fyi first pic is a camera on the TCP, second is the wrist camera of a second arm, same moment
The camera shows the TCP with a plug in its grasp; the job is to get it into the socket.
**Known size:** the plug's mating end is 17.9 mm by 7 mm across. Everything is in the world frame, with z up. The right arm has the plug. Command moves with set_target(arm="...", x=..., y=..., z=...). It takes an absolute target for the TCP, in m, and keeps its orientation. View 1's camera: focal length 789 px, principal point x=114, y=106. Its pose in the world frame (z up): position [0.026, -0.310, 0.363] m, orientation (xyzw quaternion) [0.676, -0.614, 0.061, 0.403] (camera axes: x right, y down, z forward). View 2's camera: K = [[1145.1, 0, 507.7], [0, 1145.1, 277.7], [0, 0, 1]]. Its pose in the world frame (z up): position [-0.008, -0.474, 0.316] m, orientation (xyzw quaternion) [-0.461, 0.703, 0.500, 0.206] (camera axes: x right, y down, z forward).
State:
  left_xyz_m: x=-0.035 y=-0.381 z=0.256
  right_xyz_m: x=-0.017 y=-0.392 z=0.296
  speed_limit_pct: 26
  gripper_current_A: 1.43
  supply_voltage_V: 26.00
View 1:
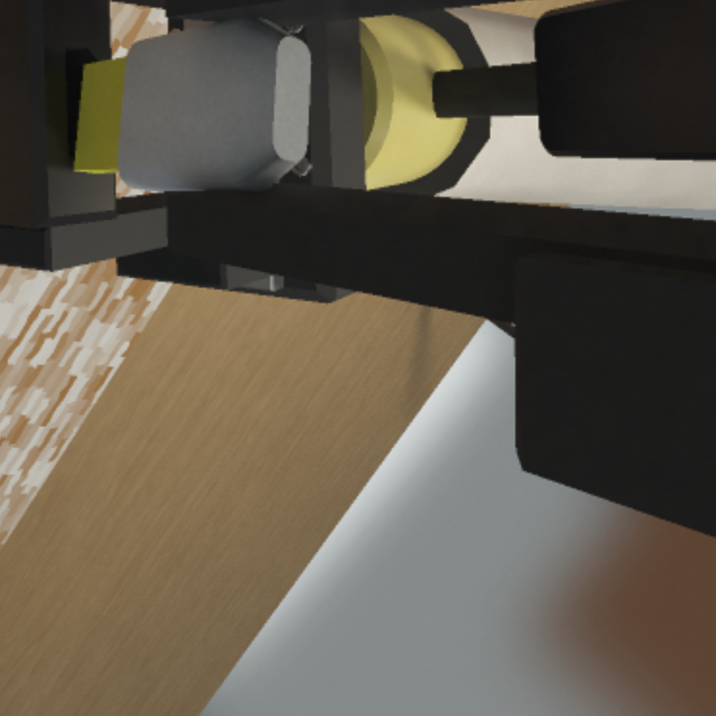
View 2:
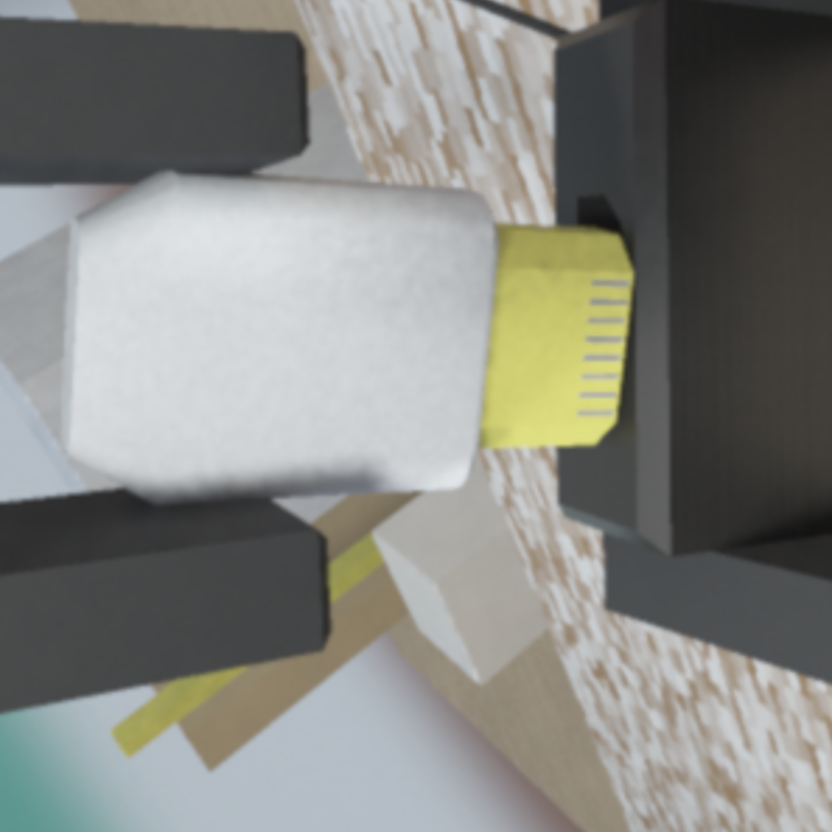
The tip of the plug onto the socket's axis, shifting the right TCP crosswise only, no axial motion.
set_target(arm="right", x=-0.014, y=-0.391, z=0.294)
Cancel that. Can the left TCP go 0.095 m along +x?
set_target(arm="left", x=0.060, y=-0.381, z=0.256)
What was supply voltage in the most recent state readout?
26.00 V
